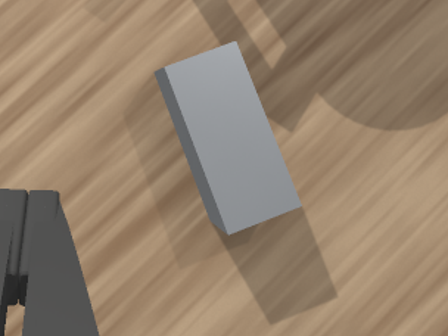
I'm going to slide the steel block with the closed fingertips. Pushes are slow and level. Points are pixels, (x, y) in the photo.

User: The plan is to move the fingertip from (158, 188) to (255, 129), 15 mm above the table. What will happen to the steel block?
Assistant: It slides, and turns counterclockwise by about 50° (seen from above).

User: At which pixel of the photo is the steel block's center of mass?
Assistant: (222, 134)
